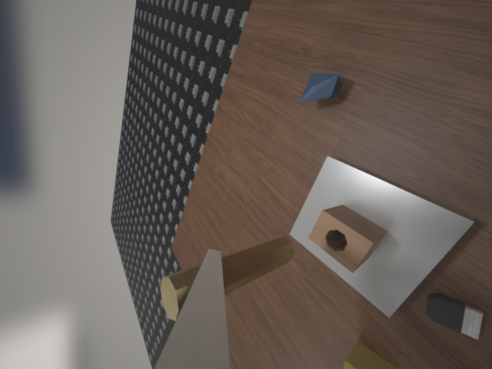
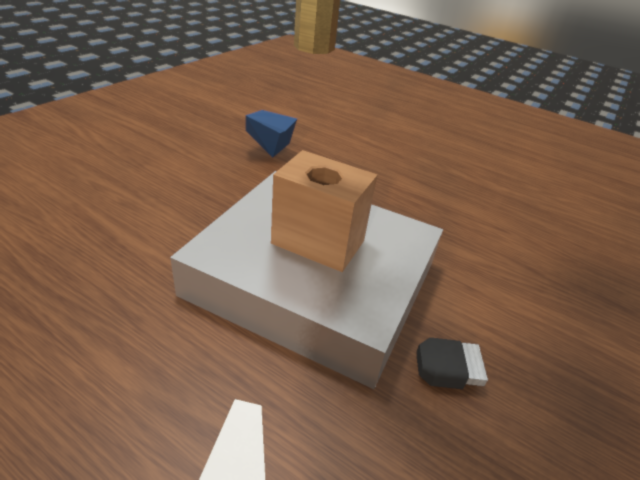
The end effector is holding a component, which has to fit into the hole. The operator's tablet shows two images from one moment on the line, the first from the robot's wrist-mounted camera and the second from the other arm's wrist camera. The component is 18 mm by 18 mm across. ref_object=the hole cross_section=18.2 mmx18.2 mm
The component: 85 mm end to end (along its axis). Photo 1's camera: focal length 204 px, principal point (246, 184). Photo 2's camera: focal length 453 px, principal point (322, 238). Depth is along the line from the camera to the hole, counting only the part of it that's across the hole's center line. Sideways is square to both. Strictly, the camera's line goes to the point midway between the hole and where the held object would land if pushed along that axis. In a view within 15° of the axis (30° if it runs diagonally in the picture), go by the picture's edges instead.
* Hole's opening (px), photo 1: (335, 240)
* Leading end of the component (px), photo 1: (283, 248)
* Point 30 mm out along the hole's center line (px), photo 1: (320, 248)
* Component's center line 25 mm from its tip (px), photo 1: (260, 258)
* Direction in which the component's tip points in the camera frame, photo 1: [0.72, -0.04, 0.69]
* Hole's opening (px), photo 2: (324, 174)
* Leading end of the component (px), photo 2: (314, 47)
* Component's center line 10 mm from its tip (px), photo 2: (316, 24)
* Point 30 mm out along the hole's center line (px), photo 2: (330, 123)
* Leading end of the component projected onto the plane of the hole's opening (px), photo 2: (304, 167)
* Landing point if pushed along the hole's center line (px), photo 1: (323, 231)
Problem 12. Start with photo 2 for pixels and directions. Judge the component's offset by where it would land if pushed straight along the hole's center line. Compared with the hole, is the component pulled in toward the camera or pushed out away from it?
Pushed out
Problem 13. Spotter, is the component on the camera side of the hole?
No
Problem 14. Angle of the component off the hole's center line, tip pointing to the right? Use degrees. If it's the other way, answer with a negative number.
0
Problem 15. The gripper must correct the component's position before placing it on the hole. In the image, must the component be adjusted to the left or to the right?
To the right
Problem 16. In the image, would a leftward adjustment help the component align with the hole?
No
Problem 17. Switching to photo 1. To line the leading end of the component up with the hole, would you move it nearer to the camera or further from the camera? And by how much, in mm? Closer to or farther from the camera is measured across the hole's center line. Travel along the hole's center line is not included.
5.6 mm nearer
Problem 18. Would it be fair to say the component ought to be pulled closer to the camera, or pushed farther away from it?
pulled
